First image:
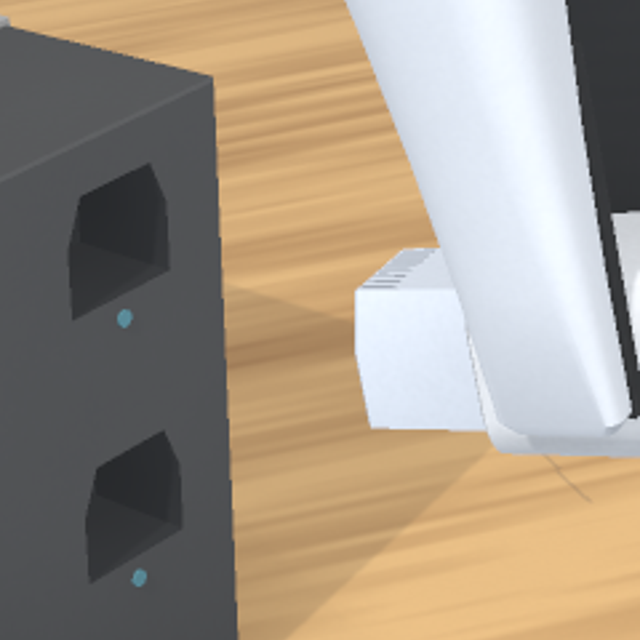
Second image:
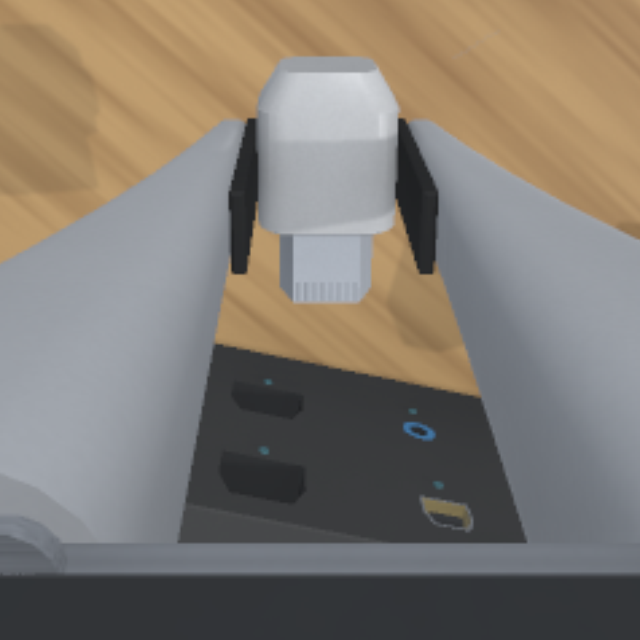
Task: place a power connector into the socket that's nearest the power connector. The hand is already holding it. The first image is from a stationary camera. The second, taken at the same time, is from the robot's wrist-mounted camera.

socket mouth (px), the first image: (118, 237)
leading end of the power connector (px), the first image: (390, 332)
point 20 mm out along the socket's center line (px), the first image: (262, 281)
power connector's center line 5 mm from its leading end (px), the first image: (436, 332)
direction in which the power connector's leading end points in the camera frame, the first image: [-0.77, 0.03, 0.64]
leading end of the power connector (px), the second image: (325, 284)
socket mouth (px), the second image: (262, 477)
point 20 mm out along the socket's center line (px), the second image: (285, 377)
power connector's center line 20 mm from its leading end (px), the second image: (326, 179)
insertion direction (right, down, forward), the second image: [-0.22, 0.97, 0.13]
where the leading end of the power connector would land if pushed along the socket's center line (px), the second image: (279, 482)
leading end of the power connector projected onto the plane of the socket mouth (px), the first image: (98, 243)
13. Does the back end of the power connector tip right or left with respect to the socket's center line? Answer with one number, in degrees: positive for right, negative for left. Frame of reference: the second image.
-11
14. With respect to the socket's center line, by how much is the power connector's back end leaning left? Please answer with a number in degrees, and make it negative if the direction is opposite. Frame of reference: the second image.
11
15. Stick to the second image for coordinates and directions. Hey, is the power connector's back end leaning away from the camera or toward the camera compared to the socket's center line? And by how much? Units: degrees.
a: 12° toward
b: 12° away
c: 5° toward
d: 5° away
a
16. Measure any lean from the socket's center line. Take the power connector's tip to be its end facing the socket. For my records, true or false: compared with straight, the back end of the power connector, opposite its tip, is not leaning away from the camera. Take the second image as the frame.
True
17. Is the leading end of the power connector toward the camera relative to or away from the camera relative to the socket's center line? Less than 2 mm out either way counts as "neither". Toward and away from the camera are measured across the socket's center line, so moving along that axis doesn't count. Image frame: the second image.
neither
